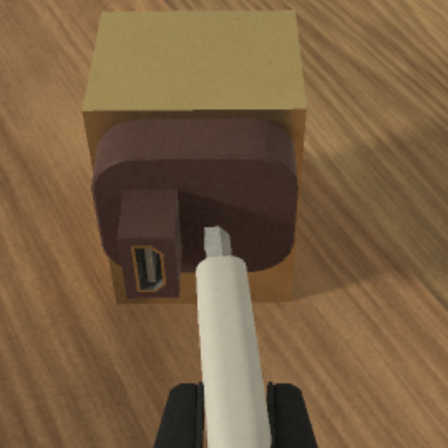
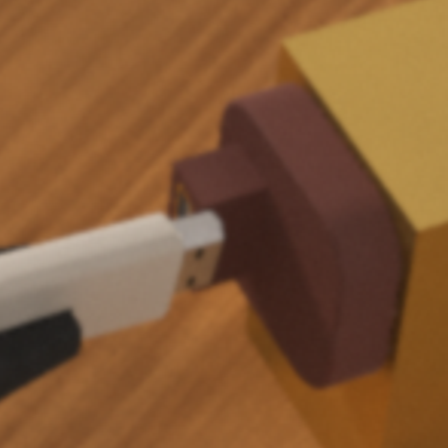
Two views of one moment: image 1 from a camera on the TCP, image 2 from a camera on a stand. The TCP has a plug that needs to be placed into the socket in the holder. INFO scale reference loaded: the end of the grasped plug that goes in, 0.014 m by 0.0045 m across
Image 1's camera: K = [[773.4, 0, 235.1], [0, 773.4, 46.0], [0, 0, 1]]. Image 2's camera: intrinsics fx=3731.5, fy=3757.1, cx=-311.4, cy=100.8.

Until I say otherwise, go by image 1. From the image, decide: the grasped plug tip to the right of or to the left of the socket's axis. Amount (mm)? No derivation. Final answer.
Right, 13 mm
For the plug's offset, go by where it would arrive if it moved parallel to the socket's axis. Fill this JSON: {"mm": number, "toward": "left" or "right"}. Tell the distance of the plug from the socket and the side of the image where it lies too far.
{"mm": 13, "toward": "right"}
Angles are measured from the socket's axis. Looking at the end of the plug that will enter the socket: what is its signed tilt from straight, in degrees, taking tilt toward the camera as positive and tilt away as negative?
-10°
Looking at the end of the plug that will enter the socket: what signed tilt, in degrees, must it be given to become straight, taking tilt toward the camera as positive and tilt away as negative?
10°
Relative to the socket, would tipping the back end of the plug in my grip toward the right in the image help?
No
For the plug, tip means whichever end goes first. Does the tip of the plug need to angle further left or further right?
Further right
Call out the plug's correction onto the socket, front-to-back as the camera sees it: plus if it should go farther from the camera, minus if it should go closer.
+10 mm
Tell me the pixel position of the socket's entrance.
(149, 269)
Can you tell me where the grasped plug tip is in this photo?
(217, 253)
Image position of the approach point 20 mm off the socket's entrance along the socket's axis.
(141, 367)
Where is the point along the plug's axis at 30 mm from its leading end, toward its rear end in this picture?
(232, 397)
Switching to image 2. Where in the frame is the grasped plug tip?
(210, 252)
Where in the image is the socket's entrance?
(182, 227)
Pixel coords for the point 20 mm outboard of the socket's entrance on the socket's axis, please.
(70, 262)
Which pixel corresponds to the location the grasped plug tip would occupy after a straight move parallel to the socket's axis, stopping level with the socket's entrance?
(225, 247)
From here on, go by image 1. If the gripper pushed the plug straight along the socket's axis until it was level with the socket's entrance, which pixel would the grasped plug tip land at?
(217, 241)
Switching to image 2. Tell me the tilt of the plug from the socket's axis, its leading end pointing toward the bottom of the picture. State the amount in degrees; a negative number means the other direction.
2
